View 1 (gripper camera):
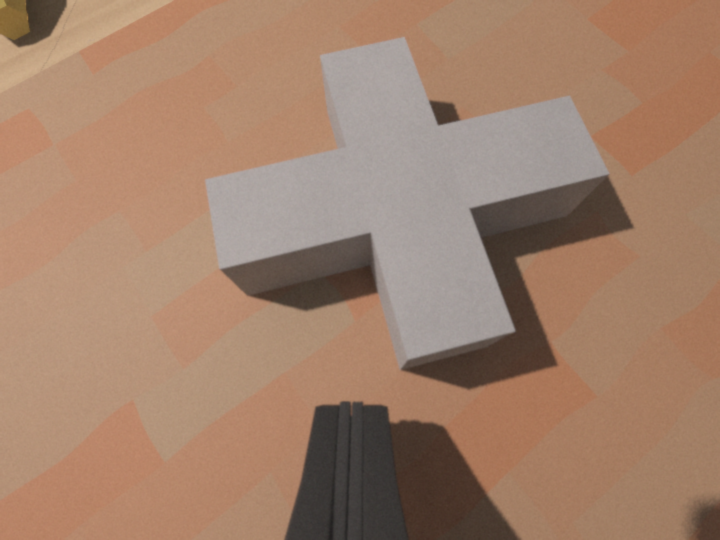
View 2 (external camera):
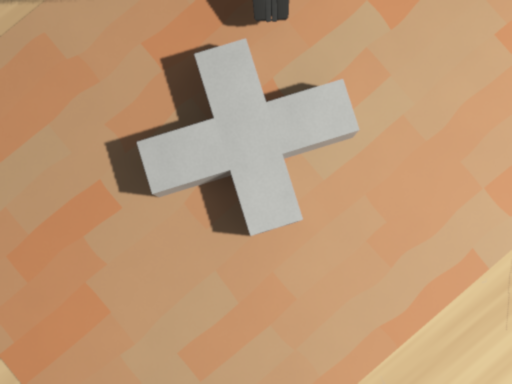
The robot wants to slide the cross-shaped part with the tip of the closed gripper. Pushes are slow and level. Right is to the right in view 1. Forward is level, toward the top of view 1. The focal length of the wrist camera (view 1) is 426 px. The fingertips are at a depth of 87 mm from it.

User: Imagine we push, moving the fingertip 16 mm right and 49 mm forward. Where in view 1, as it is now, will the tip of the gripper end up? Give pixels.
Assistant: (420, 205)

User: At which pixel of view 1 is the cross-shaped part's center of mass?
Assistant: (402, 199)

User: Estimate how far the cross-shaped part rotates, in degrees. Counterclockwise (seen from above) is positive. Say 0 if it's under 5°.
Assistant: 21

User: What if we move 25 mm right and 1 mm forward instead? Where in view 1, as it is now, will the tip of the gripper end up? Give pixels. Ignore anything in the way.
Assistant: (472, 417)

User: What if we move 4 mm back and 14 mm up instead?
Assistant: (349, 451)

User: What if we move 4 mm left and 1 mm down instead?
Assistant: (331, 423)
